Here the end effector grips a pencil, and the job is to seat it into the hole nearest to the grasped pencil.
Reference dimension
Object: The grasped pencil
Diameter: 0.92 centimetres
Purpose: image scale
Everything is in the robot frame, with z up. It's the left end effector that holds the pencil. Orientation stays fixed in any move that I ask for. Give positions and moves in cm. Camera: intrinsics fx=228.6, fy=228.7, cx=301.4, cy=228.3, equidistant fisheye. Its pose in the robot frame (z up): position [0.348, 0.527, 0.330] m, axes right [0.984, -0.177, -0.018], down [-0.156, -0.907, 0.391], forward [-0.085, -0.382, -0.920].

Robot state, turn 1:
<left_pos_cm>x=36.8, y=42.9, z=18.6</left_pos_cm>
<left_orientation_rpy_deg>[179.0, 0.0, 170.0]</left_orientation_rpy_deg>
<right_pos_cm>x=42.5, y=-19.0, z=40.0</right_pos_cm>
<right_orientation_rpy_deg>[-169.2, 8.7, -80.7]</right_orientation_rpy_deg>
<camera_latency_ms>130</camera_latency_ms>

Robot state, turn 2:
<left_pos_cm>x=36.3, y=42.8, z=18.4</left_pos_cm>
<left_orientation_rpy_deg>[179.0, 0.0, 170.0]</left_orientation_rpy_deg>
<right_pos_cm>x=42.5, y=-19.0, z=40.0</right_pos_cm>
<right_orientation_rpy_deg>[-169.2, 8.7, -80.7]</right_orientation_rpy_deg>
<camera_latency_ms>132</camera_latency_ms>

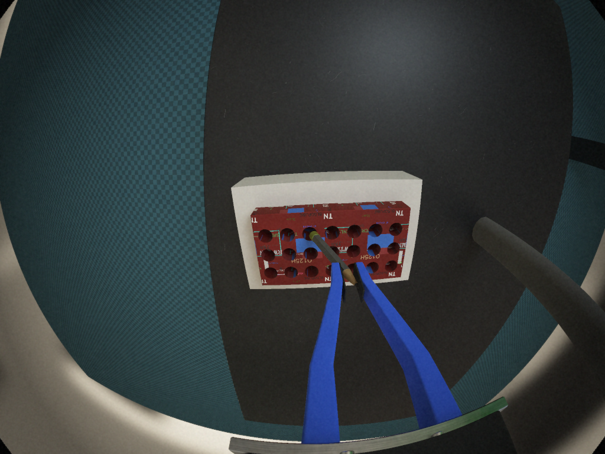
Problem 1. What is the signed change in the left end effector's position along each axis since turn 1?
x=-0.5, y=-0.1, z=-0.2

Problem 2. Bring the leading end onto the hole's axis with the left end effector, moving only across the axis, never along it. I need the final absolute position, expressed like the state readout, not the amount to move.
x=35.9, y=42.8, z=18.4
